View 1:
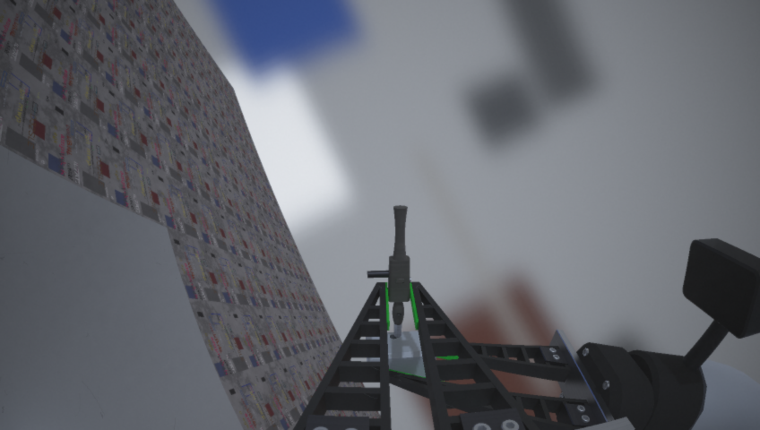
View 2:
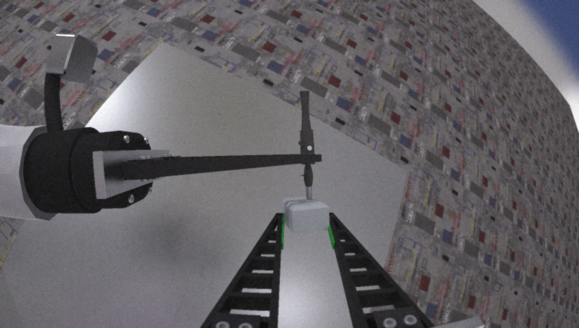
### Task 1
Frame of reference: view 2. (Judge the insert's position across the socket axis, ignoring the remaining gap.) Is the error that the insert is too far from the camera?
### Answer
No
